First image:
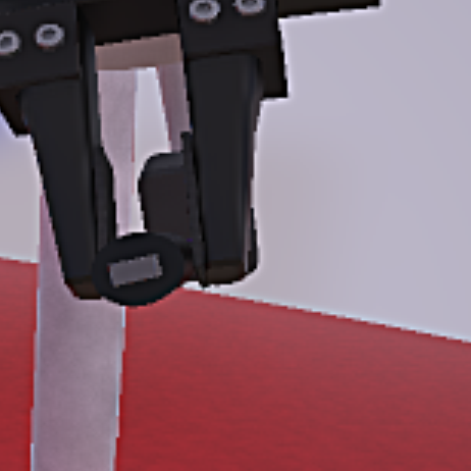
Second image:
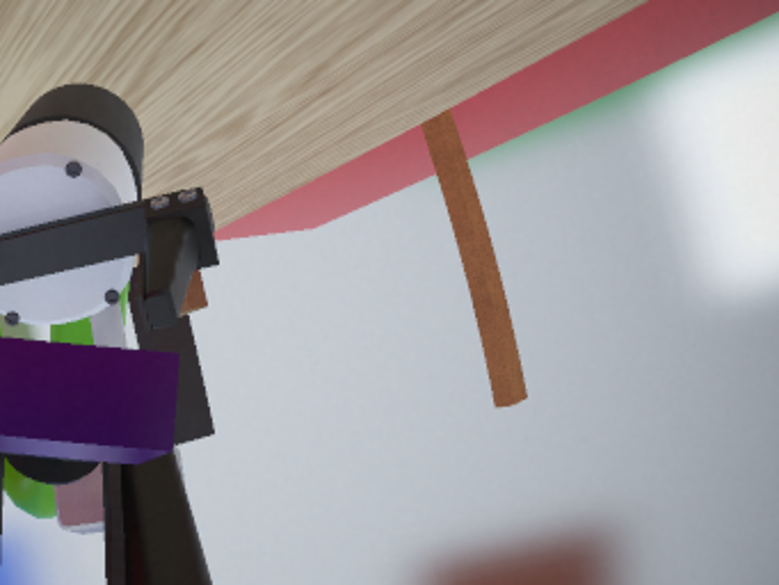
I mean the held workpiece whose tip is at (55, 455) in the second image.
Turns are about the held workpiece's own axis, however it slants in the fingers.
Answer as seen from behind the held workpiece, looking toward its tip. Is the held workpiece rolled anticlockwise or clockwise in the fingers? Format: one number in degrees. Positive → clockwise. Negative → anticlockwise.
6
